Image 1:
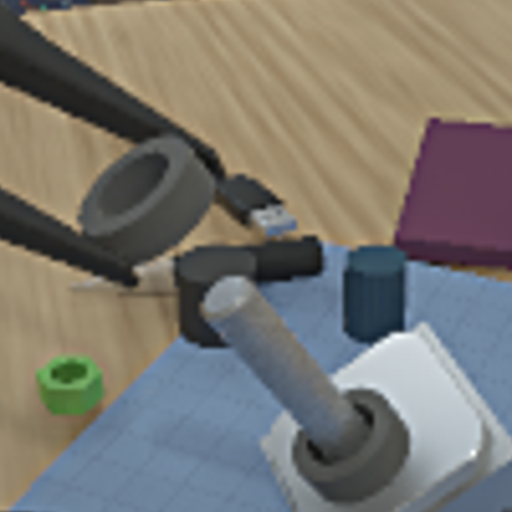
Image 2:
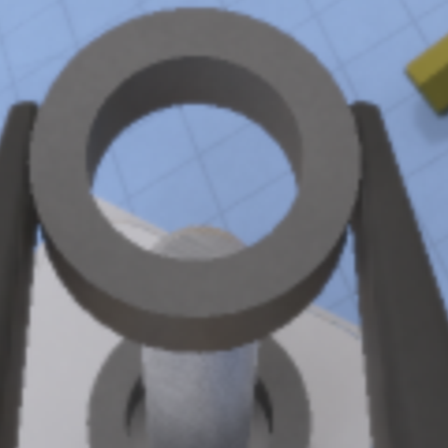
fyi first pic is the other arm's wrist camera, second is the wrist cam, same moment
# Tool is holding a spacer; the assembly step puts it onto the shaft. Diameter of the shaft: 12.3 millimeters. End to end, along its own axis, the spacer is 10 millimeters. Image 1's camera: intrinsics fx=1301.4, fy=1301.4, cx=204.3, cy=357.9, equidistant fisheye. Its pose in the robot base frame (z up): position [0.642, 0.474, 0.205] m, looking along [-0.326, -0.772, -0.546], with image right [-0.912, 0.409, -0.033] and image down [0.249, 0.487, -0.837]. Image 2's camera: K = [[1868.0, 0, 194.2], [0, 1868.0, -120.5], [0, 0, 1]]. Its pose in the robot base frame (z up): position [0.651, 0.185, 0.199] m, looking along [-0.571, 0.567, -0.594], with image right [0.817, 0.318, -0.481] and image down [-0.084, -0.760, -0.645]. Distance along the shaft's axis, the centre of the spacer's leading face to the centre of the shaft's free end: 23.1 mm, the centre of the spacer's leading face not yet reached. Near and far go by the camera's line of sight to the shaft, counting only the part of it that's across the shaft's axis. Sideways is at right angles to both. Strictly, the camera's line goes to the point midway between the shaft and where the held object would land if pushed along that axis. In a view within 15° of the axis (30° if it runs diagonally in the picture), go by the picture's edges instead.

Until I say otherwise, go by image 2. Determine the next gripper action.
It's lined up and straight, so slide it straight on.
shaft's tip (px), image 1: (223, 294)
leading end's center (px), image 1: (160, 218)
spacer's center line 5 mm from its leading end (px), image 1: (146, 201)
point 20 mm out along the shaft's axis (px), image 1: (169, 230)
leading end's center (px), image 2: (194, 199)
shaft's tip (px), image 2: (200, 282)
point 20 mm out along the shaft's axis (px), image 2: (201, 207)
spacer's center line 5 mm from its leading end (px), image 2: (194, 177)
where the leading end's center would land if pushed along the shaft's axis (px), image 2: (194, 287)
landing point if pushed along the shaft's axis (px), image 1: (223, 292)
